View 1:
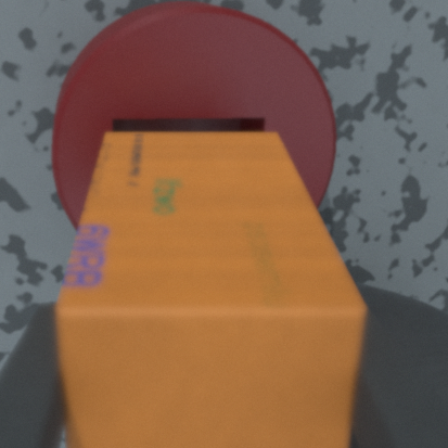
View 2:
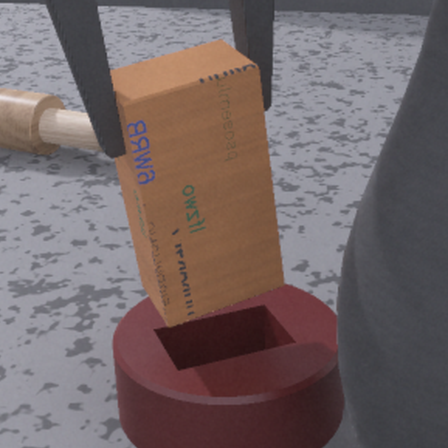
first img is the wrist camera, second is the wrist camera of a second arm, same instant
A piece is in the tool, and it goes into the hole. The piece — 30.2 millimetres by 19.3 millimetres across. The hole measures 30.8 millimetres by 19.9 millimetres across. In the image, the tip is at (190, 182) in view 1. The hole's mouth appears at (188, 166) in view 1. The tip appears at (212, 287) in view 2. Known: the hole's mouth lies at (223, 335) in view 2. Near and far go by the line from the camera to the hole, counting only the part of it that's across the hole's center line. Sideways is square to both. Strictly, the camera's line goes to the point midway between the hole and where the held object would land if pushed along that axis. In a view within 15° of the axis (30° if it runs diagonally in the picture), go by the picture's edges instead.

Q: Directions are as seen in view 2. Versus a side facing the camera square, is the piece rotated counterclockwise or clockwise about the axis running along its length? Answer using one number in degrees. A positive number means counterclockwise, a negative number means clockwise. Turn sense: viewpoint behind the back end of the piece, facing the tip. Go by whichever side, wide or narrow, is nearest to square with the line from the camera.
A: +17
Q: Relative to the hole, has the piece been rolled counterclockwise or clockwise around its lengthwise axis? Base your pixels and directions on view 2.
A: counterclockwise
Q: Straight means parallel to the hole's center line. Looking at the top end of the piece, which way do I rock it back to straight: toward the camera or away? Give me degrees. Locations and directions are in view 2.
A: Away from the camera, 7°
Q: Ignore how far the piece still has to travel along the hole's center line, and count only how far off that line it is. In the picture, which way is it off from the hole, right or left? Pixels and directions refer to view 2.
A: left
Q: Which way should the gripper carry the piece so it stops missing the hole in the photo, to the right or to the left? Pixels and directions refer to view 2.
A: It should carry it to the right.
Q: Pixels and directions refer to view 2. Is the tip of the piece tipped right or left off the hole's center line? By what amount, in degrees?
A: right, 6°
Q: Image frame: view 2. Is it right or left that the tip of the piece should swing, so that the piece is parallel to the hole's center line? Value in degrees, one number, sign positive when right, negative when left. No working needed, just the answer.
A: -6
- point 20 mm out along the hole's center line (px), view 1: (207, 198)
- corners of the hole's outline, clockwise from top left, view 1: (112, 118), (265, 117), (259, 210), (112, 214)
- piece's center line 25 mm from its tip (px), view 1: (196, 244)
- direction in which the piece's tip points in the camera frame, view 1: [0.00, -0.37, 0.93]
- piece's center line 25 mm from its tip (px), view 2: (198, 200)
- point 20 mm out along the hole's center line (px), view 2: (221, 265)
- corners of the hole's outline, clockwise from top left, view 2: (153, 329), (264, 304), (296, 342), (177, 370)
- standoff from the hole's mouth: 13.9 mm
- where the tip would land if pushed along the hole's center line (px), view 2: (214, 335)
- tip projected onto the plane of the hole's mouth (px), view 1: (178, 161)
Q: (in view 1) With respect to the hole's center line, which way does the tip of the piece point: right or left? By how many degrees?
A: right, 9°
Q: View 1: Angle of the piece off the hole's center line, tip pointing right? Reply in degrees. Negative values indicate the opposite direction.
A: +9
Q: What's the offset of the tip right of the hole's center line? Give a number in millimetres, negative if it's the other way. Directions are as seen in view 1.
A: -1.1
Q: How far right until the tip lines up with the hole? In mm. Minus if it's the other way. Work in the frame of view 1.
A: +1.1
